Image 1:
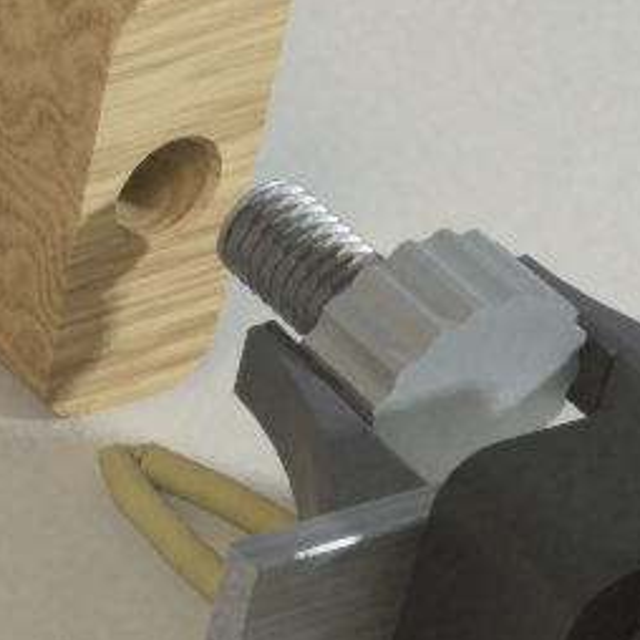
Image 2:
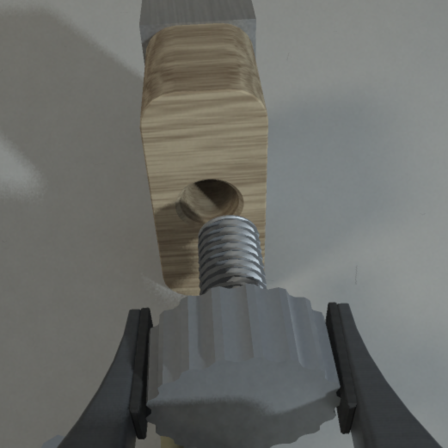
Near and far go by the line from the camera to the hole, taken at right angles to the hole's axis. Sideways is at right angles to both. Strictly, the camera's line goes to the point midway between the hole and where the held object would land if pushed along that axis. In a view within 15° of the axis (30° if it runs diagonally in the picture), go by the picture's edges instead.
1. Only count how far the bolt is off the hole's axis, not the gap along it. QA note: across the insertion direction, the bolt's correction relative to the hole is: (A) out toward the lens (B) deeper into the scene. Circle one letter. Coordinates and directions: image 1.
A
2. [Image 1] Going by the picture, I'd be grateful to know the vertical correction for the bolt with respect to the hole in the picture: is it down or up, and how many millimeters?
Down, 5.2 mm
